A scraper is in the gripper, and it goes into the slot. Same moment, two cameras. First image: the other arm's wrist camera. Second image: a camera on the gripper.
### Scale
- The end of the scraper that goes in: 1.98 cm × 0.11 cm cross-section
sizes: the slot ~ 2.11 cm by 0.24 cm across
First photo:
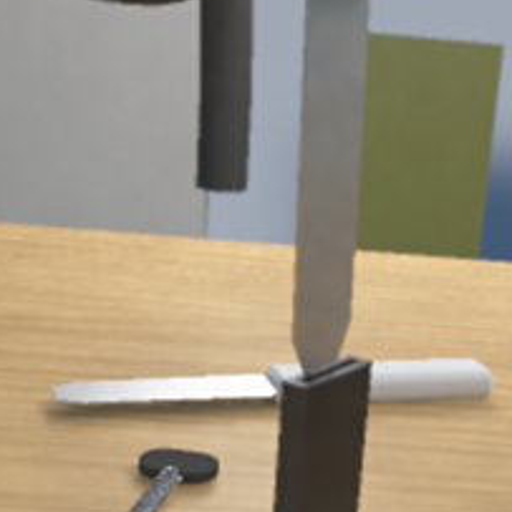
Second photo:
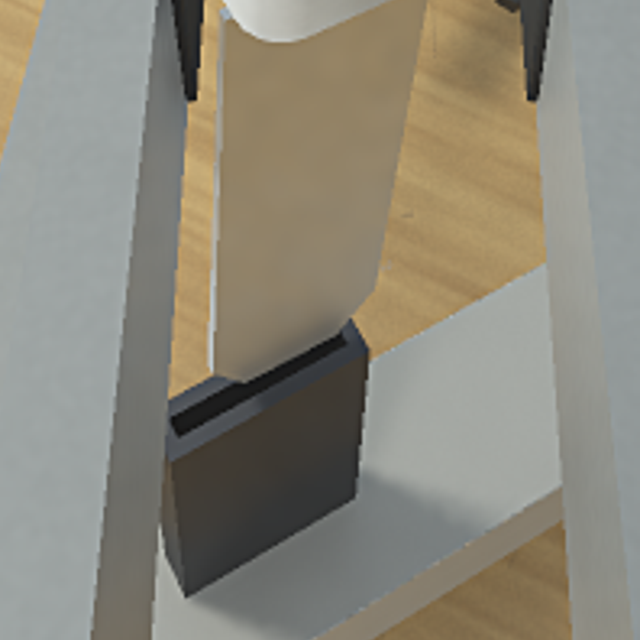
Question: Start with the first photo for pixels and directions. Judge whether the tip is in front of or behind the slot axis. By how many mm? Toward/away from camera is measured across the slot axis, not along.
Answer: 3.4 mm in front
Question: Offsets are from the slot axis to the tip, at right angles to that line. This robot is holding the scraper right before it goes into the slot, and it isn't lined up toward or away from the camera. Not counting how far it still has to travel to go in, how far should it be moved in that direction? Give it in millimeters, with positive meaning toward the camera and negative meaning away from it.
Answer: -3.4 mm
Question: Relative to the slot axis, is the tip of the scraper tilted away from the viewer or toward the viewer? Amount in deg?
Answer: 1 degree away
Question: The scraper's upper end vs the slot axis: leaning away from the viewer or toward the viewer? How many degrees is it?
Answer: 1 degree toward
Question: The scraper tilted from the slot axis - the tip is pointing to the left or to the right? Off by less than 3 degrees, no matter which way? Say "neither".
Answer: neither
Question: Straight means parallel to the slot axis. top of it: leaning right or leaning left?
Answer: left
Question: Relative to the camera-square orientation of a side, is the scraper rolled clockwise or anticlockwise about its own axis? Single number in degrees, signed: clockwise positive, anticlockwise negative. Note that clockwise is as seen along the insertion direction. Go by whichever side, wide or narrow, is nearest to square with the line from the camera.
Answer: 33
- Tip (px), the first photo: (320, 368)
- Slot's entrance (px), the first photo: (329, 370)
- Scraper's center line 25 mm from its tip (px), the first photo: (326, 246)
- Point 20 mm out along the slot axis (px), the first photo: (337, 274)
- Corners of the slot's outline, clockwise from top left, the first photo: (294, 380), (351, 358), (361, 360), (305, 383)
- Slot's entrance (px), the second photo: (259, 380)
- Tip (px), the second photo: (289, 356)
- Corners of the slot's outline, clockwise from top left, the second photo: (168, 418), (337, 325), (348, 344), (178, 438)
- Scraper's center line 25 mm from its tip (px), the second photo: (301, 252)
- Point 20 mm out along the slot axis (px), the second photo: (258, 301)
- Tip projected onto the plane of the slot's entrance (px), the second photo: (289, 361)
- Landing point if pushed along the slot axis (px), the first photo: (319, 374)
